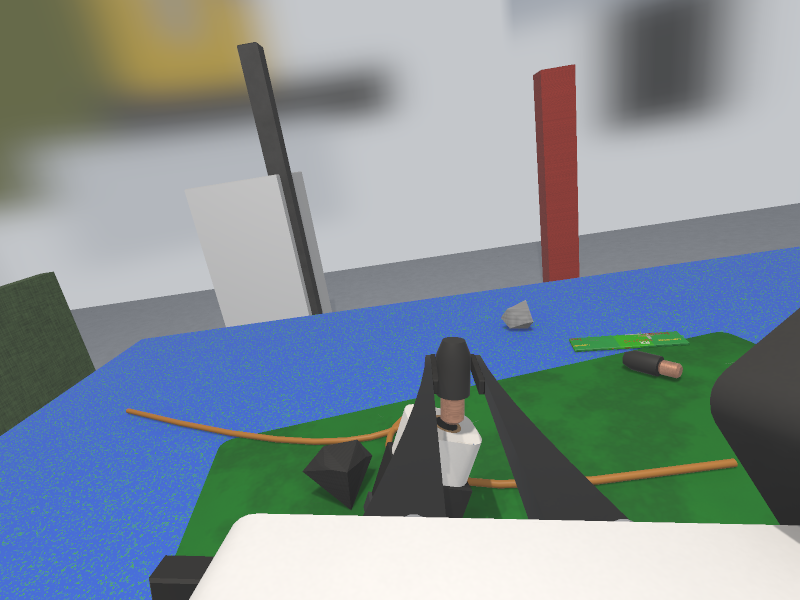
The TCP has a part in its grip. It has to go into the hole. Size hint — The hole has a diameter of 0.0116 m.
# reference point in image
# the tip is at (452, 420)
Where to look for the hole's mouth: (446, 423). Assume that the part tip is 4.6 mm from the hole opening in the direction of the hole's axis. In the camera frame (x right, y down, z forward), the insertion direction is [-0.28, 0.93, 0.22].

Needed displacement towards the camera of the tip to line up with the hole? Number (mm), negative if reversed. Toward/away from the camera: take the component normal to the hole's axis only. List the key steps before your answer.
Tip at (452, 420), hole at (446, 423)
Gap along the axis ≈ 4.6 mm
Pushed straight in, it lands at (449, 429)
Its miss has a component of 3.8 px closer to the camera
Scale that way ≈ 0.96 px/mm
Offset = 3.8 / 0.96 = 4.0 mm
Answer: -4.0

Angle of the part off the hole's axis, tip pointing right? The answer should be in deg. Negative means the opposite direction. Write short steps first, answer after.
Tip at (452, 420)
30 mm back along its center line: (453, 360)
If it were straight, that would be at (472, 363)
The difference has a component of 18.9 px left
At about 2.23 px/mm, that's 18.9 / 2.23 = 8.5 mm
Its tail end leans asin(8.5 / 30) = 16° that way, so its tip points right
Answer: +16
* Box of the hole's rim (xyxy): [434, 417, 457, 430]
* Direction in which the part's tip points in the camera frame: [0.01, 0.98, 0.20]
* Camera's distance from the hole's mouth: 21.5 cm
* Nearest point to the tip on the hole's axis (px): (449, 415)
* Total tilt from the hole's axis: 17°
